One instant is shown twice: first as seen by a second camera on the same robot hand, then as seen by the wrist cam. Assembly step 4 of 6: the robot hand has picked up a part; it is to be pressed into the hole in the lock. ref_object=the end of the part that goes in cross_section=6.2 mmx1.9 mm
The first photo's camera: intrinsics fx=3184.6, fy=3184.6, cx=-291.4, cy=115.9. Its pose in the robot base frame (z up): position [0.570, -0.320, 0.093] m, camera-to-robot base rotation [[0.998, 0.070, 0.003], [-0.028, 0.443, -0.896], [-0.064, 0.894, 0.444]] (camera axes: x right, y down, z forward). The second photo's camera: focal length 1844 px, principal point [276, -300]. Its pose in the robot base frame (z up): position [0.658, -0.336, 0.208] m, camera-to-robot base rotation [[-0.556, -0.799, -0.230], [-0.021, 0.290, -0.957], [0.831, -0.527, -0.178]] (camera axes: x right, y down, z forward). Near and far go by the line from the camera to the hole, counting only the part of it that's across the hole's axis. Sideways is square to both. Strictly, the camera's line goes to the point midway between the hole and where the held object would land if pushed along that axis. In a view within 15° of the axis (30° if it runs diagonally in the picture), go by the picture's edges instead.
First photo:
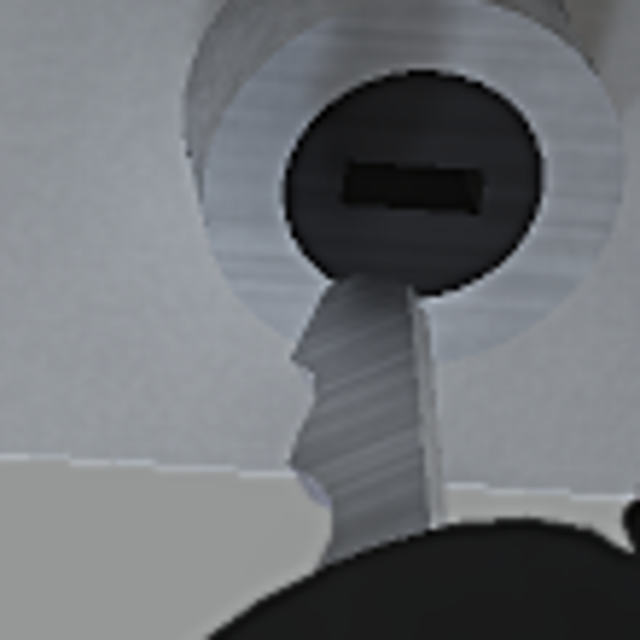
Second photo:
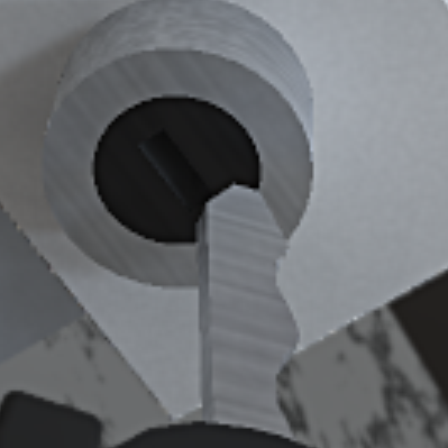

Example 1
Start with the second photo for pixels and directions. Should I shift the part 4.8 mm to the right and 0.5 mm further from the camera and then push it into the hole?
No. That move goes the wrong way. Swing the part's back end 5° to the left and 5° nearer to the camera, pivoting on its tip. Turn it 35° clockwise, as seen from its back end. Move the part 4.8 mm to the left and 0.5 mm further from the camera. Then push it straight in.
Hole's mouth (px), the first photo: [412, 187]
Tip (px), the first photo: [354, 295]
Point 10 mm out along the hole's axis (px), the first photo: [451, 292]
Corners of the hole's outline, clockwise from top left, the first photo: [346, 160], [487, 170], [478, 213], [339, 204]
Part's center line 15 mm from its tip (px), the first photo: [364, 469]
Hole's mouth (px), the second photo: [176, 170]
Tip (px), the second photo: [242, 198]
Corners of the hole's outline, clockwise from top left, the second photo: [137, 144], [164, 129], [215, 196], [189, 212]
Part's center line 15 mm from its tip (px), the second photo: [251, 348]
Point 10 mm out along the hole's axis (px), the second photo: [166, 250]
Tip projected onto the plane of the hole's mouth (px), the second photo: [244, 171]
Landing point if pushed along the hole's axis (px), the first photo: [343, 258]
